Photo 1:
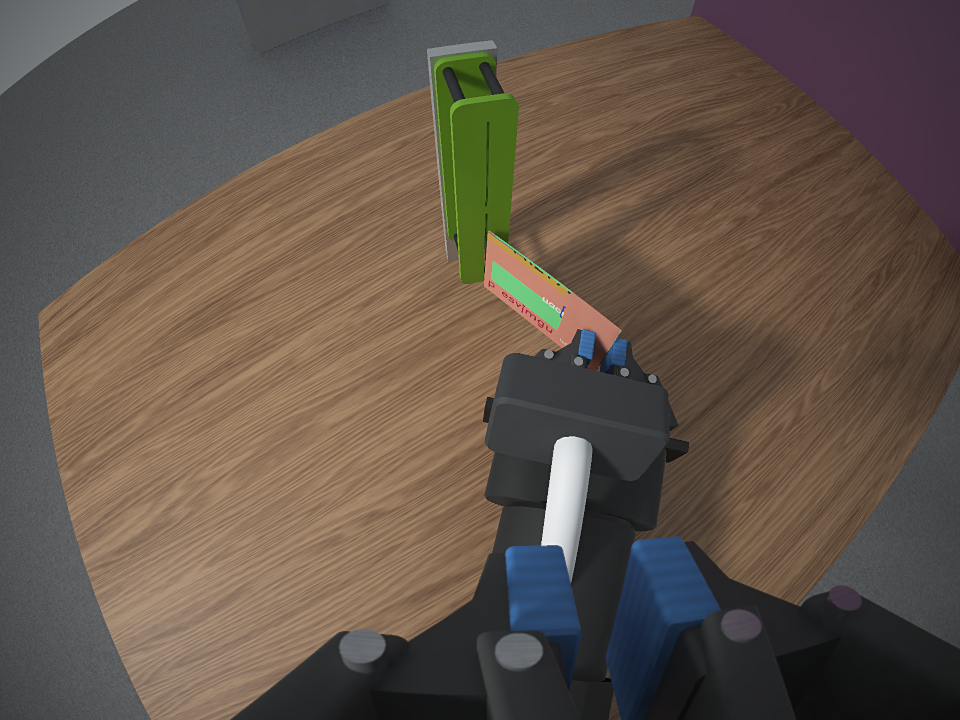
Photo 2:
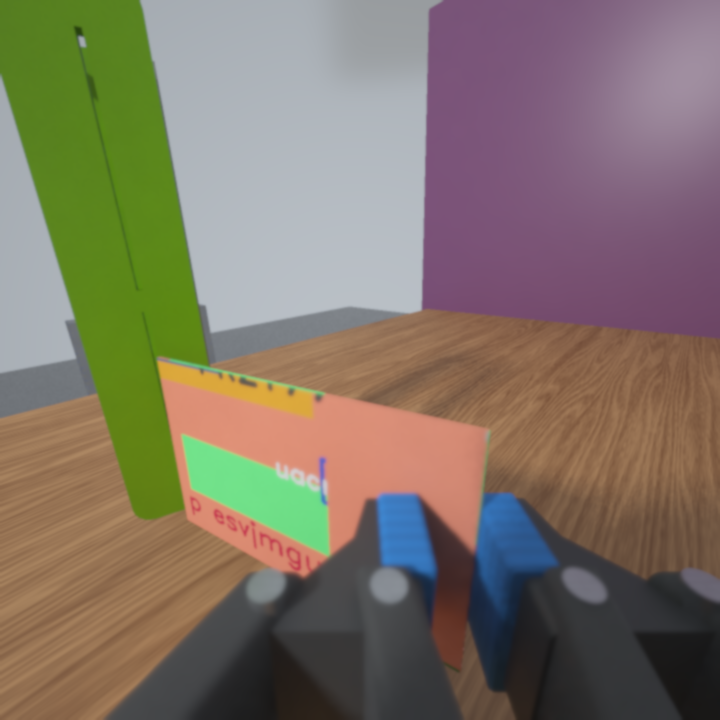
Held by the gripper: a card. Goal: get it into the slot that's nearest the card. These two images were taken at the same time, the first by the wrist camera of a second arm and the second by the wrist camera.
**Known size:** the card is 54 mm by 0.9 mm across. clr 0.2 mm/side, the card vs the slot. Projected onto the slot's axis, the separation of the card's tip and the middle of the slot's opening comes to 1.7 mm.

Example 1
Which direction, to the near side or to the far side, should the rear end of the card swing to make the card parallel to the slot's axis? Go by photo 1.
near side
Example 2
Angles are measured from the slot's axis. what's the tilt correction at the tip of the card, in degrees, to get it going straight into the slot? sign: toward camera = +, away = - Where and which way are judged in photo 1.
-8°
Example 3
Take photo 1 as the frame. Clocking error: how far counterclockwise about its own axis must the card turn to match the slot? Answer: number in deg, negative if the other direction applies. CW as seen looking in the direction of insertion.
+2
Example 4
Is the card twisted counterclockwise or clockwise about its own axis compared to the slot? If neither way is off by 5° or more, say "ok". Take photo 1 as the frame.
ok
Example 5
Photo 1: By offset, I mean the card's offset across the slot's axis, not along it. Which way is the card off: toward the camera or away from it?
Away from the camera, 11.9 mm.
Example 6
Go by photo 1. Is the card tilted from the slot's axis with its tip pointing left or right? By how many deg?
left, 33°
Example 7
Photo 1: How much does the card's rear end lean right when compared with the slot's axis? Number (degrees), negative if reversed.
+33
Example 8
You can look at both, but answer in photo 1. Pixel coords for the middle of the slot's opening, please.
(485, 245)
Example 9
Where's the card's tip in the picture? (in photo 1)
(486, 260)
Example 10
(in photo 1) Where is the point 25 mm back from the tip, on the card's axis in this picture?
(519, 285)
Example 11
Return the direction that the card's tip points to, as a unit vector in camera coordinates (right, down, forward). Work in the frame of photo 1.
[-0.74, -0.62, 0.25]
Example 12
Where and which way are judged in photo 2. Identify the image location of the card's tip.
(174, 444)
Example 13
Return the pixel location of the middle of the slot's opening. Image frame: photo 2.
(166, 404)
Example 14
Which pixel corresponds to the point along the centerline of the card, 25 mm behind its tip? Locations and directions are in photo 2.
(233, 468)
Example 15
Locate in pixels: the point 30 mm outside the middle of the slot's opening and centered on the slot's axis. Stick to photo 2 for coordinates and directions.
(162, 457)
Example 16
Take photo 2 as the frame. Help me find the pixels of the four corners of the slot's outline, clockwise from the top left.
(142, 315), (148, 315), (186, 479), (182, 481)
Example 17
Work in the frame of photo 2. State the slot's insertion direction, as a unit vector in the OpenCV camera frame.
[-0.46, -0.26, 0.85]
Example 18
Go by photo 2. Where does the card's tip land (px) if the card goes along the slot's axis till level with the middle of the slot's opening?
(174, 441)
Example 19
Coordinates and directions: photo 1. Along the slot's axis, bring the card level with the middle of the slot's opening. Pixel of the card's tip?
(485, 257)
